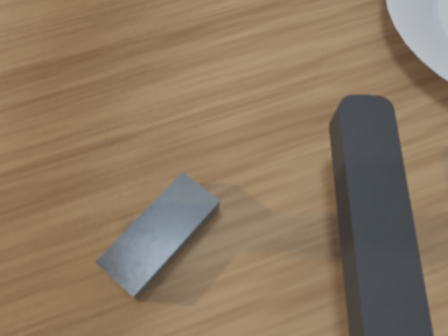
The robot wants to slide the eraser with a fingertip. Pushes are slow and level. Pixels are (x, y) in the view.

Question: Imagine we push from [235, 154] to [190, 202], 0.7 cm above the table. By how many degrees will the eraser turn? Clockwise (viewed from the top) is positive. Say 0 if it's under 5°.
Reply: 0
